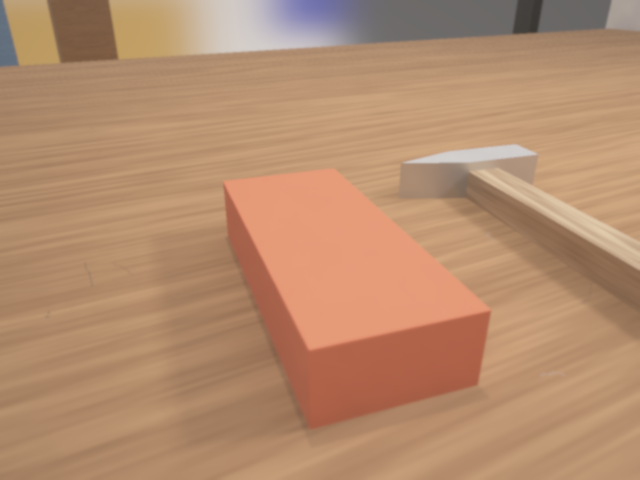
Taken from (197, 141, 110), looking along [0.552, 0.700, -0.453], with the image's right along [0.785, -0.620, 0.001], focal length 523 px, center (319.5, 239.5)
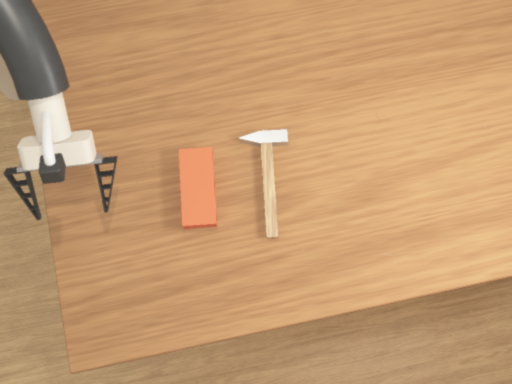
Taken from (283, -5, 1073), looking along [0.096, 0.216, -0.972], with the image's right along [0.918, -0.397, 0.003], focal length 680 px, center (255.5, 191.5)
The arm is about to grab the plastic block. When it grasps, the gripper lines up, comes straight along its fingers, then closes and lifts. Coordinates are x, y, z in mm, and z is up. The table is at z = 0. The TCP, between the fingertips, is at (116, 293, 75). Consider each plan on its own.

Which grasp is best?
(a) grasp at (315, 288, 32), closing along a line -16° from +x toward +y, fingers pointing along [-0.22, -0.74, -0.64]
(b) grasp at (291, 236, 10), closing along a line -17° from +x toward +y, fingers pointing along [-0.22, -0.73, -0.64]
(b)

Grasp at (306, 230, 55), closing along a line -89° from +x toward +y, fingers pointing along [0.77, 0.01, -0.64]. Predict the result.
The fingers miss it, and close on air.

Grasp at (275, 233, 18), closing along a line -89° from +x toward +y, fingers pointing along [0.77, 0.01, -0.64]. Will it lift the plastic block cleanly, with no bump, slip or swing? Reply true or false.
false

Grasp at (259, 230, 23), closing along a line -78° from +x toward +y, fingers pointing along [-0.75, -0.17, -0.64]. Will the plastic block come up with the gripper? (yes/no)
no

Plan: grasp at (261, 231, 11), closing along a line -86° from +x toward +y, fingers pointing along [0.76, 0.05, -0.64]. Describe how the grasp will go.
A finger catches its edge, and pushes it aside.

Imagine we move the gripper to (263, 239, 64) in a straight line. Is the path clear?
Yes.

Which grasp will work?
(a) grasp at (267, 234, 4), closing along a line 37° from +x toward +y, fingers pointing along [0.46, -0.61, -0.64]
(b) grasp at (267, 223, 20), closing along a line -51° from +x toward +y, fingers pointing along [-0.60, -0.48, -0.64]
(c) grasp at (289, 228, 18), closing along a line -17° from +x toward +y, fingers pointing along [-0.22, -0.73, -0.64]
(c)

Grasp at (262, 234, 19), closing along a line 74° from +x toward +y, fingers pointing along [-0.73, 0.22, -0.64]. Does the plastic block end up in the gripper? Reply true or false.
false
